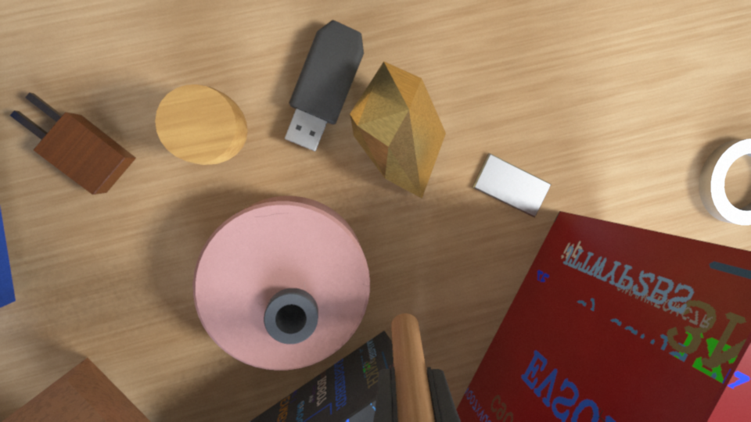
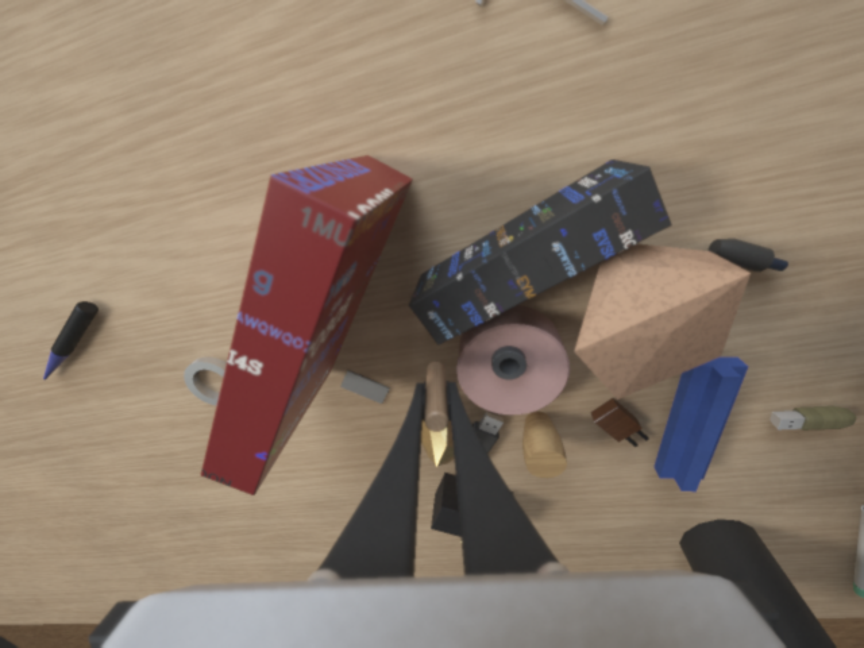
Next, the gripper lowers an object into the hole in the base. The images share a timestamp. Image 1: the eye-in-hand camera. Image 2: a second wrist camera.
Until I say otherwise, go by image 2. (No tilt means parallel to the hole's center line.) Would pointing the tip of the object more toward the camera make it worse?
No

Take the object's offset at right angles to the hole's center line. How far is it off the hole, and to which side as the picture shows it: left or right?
36.5 mm to the left

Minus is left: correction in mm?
36.5 mm

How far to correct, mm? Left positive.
-36.5 mm

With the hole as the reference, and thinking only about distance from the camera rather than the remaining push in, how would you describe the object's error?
Closer to the camera than the target

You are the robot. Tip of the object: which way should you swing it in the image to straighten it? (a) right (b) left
a

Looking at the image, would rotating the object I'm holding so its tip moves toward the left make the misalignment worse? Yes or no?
Yes
